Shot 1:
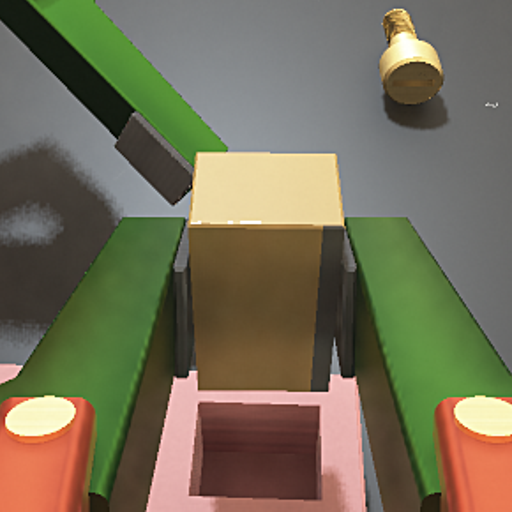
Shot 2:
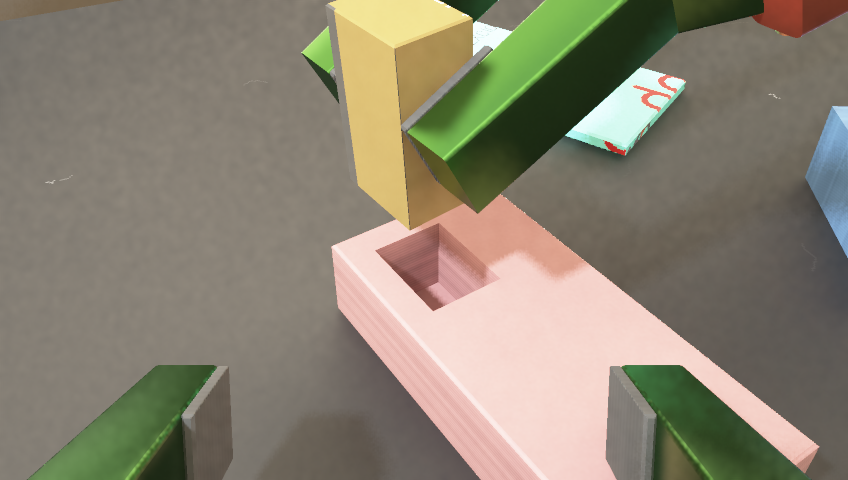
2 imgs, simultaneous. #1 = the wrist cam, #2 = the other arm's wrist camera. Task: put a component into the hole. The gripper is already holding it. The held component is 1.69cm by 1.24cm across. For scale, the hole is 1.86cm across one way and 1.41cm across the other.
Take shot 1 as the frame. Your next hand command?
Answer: Tilt the component's rear end 3° towards the camera, pivoting on its lower end. Shift the component 0.9 mm left and 4.4 mm towards the camera. Then guide it straight in.
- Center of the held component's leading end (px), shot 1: x=263, y=351
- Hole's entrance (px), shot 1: x=257, y=448
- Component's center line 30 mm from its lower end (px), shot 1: x=266, y=188
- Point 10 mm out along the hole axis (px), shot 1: x=256, y=412
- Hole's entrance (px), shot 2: x=436, y=264
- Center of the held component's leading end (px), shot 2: x=411, y=189
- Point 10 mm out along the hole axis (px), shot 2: x=436, y=219
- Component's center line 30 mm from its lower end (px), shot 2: x=396, y=11
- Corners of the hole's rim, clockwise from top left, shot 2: x=374, y=250, x=438, y=222, x=500, y=278, x=433, y=311
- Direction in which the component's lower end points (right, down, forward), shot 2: [0.06, 0.75, 0.66]
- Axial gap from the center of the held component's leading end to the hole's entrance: 17.7 mm
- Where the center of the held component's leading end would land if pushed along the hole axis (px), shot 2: x=412, y=271
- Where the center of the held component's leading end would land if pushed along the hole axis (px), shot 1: x=263, y=419
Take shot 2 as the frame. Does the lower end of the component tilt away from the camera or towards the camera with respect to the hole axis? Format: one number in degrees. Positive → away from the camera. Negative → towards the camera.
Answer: +1
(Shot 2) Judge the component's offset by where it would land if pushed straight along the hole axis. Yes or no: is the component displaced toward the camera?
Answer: Yes
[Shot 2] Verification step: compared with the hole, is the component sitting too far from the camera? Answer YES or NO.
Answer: NO
